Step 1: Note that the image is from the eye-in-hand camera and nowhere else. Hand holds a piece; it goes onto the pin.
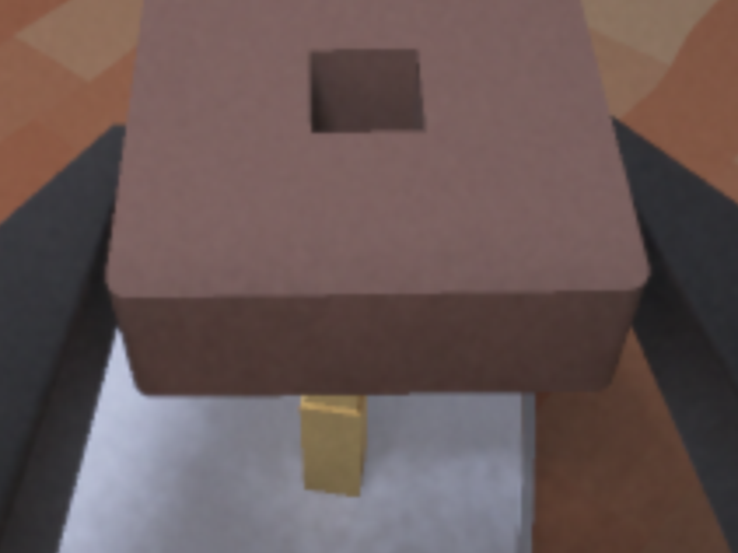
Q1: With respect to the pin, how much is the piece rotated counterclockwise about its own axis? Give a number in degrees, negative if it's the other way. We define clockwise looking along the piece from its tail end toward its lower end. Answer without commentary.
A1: +10
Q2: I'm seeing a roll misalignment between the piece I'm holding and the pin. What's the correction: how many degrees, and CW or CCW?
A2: 10° CW
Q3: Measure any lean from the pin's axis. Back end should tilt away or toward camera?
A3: away
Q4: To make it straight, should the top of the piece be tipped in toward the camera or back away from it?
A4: It should be tipped 4 degrees back away from the camera.
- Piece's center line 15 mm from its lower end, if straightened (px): (364, 98)
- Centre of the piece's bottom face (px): (363, 199)
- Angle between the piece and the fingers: 65 degrees
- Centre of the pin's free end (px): (334, 382)
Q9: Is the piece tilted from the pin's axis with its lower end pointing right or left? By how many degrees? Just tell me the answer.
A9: 0 degrees
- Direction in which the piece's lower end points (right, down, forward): [0.03, 0.70, 0.71]
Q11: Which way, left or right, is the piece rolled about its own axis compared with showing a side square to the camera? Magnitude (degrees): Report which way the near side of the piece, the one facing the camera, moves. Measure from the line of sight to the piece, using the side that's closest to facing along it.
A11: Right, 3 degrees
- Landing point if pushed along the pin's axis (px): (360, 426)
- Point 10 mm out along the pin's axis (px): (333, 340)
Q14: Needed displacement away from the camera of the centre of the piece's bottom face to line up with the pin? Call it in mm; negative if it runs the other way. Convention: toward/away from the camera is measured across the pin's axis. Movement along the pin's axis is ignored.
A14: +6.6
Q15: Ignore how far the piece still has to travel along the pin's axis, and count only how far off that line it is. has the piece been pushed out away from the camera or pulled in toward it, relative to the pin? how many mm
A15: pulled in toward the camera, 6.6 mm
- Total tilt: 4 degrees
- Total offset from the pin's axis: 7.5 mm
